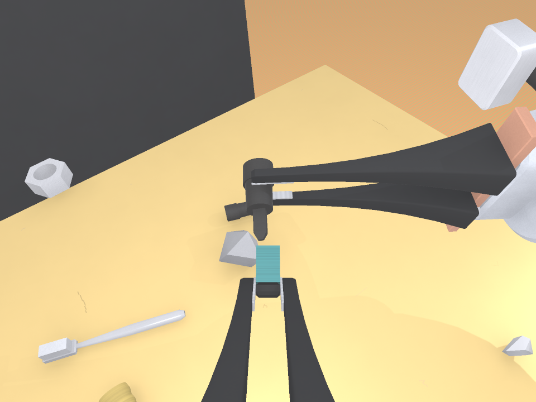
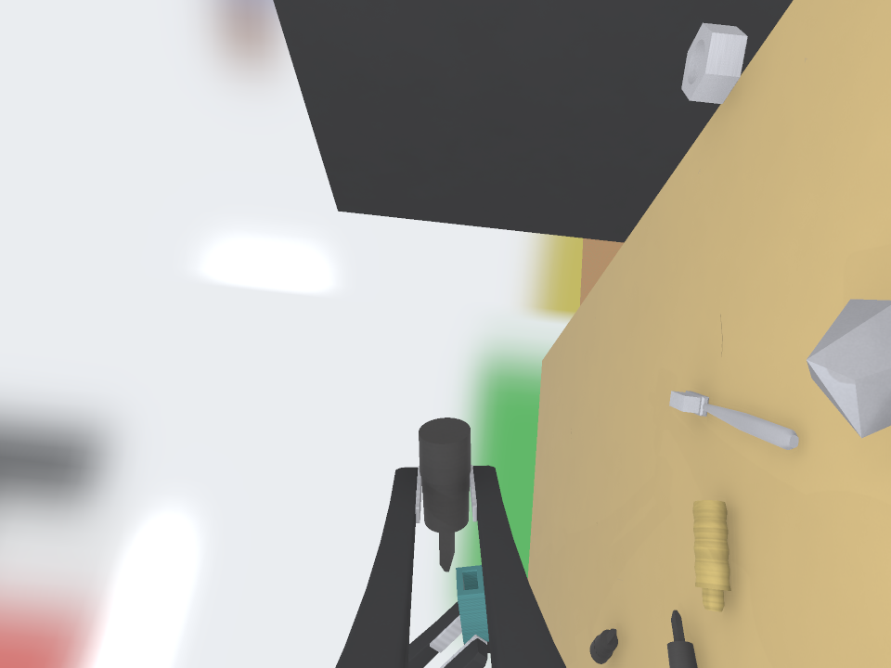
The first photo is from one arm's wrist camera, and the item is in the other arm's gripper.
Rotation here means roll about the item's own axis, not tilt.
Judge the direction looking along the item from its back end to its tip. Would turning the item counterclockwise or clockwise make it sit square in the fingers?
Counterclockwise
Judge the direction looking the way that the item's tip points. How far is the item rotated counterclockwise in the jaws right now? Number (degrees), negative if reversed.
-12
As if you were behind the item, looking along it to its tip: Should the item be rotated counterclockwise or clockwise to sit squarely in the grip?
Counterclockwise
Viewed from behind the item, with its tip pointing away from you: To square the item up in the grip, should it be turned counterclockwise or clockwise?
Counterclockwise
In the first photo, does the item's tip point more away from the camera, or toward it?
Toward
